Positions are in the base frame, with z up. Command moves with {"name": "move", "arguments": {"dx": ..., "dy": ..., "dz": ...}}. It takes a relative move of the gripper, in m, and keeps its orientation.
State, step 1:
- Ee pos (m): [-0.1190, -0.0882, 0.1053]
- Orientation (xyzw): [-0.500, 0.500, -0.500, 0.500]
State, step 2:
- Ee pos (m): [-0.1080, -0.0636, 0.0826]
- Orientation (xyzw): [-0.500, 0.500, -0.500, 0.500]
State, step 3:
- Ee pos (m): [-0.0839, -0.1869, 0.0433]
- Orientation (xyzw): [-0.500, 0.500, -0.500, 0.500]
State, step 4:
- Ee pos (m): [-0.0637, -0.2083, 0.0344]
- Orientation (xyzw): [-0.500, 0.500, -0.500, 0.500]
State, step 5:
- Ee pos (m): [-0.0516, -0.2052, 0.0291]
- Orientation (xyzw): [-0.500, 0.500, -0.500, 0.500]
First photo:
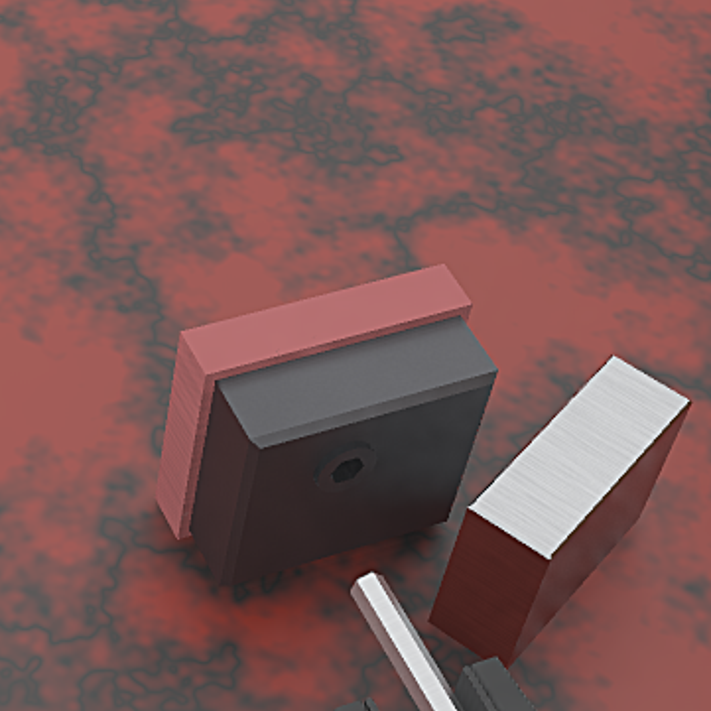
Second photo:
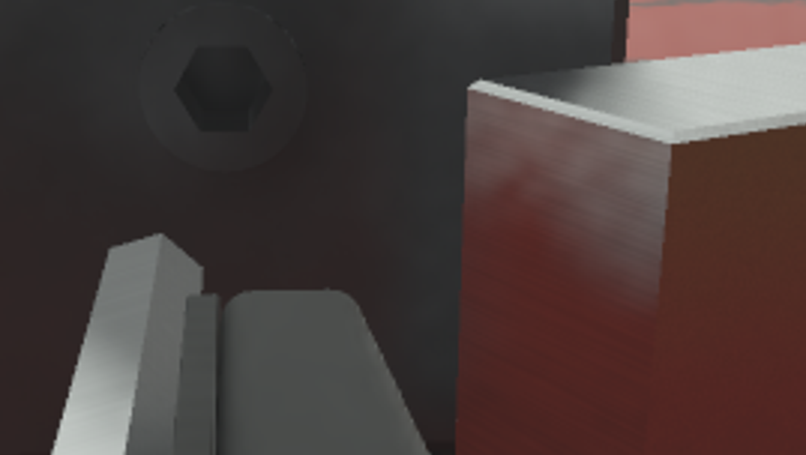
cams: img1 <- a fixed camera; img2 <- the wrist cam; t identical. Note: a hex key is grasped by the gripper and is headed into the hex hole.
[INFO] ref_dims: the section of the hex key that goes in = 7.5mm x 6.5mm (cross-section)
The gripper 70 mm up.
{"name": "move", "arguments": {"dx": 0.0000, "dy": 0.0000, "dz": 0.0700}}

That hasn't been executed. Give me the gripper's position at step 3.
[-0.0839, -0.1869, 0.0433]
